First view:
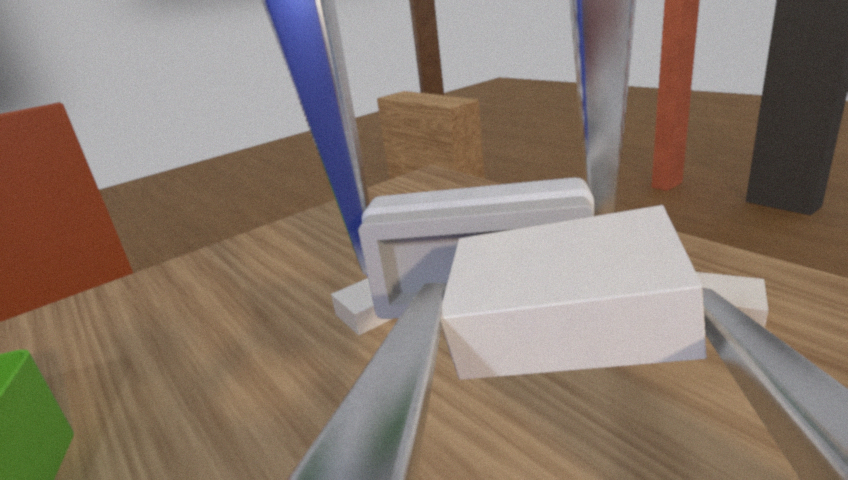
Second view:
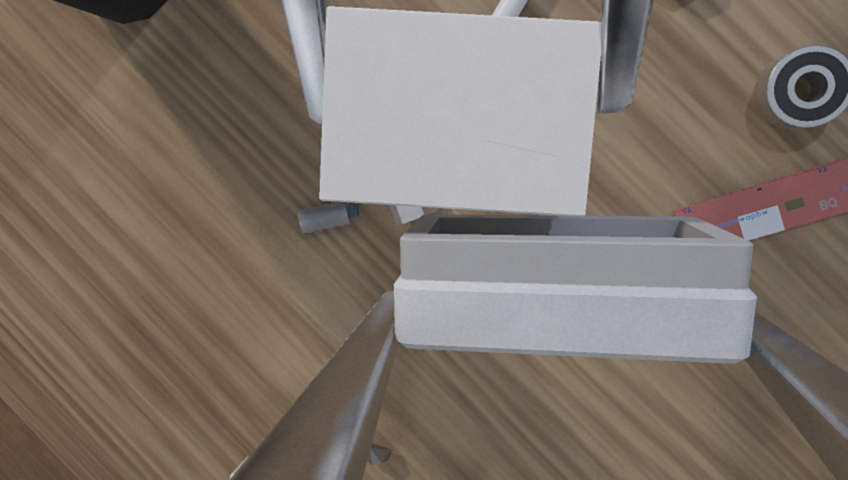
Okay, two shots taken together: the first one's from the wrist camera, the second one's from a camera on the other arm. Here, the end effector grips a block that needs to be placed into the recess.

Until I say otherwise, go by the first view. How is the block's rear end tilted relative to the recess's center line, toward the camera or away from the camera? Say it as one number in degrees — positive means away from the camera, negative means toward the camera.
5
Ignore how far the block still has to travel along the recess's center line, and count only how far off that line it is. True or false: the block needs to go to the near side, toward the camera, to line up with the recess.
False
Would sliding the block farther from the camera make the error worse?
No
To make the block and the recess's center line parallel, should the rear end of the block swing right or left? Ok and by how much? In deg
3° right
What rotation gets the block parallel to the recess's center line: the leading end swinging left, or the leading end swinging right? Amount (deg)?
3° left
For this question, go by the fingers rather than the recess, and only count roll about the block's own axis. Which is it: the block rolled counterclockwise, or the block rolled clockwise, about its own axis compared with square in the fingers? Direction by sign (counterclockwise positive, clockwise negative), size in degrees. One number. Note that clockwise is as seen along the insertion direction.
13
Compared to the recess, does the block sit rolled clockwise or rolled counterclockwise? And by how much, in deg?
7° counterclockwise
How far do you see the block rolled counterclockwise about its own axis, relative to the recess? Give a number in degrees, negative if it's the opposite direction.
7
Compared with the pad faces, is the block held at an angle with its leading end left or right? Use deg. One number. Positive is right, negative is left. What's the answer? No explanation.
4
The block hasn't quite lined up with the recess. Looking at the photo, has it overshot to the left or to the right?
It has overshot to the right.
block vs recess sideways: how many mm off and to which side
24 mm, right
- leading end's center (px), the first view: (561, 251)
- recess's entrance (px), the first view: (476, 267)
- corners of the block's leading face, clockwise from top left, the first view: (459, 237), (662, 204), (668, 265), (474, 291)
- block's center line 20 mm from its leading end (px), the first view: (564, 291)
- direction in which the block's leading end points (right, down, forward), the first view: [0.18, -0.48, 0.86]
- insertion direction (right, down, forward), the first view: [0.14, -0.39, 0.91]
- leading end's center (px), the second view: (450, 206)
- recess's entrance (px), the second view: (560, 226)
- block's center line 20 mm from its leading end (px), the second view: (456, 113)
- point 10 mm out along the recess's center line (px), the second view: (562, 182)
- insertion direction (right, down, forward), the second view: [0.01, 0.98, 0.20]
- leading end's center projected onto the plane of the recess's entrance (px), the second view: (450, 229)
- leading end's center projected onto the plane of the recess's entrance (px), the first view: (559, 244)
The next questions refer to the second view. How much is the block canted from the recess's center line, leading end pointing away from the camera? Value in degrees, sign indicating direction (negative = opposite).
-5
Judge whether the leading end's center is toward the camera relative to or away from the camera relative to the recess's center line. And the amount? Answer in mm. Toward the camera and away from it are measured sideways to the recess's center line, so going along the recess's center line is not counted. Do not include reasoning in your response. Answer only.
6 mm toward
